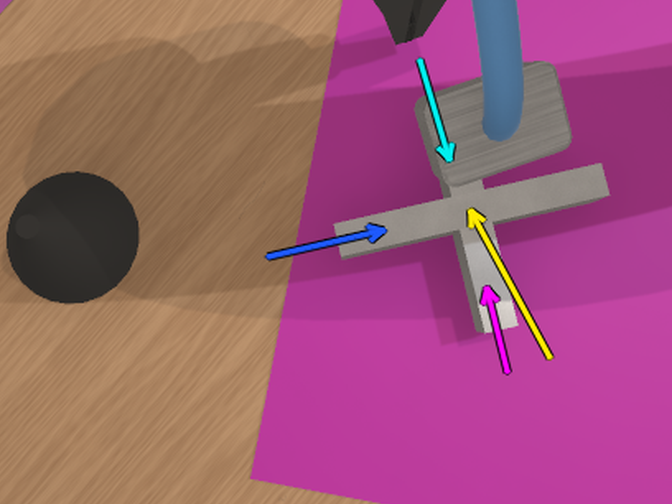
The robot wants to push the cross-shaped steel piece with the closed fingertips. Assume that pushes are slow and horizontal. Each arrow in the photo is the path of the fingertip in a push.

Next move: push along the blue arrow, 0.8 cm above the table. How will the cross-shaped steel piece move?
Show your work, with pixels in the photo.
The push goes from (268, 256) to (382, 230).
In the photo, it goes mostly right.
The center of mass is at (467, 212).
The push's line passes through the center of mass.
Pushing right, through the center of mass, slides it with almost no turn.
Answer: It slides along with almost no turn.
